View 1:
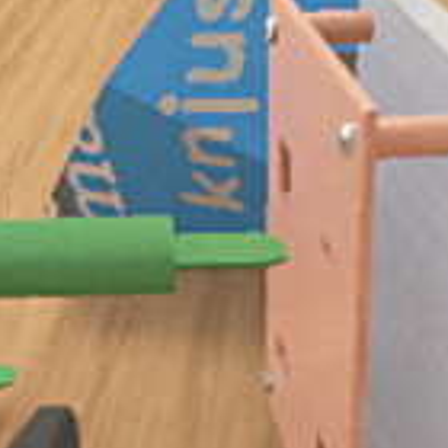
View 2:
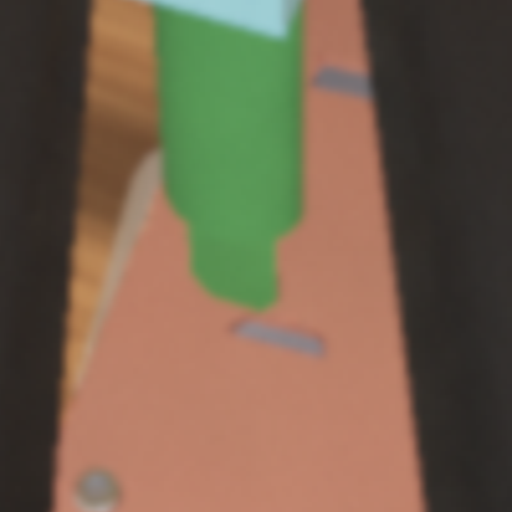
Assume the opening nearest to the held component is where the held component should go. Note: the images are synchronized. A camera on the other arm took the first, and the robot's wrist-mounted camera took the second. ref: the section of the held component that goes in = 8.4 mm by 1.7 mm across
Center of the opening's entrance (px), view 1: (328, 255)
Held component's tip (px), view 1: (286, 251)
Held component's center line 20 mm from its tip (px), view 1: (130, 255)
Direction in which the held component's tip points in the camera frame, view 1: [0.99, -0.03, 0.16]
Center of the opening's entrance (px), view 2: (279, 331)
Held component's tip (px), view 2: (236, 300)
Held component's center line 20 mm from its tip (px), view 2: (232, 155)
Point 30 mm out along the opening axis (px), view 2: (267, 106)
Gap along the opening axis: 6.4 mm
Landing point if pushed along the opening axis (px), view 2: (239, 344)
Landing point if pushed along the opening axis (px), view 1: (334, 248)

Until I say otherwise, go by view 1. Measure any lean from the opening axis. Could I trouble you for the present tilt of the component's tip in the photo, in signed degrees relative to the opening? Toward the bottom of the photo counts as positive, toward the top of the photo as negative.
+2°

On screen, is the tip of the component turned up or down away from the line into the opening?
down

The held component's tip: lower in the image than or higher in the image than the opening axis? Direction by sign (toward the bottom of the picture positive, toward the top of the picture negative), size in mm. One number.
-0.8

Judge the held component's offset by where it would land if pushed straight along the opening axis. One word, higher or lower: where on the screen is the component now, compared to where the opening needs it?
higher

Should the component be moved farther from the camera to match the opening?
Yes

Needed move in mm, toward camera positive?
-3.8 mm

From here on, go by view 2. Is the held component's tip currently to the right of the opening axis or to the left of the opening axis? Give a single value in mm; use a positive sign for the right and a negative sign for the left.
-3.7
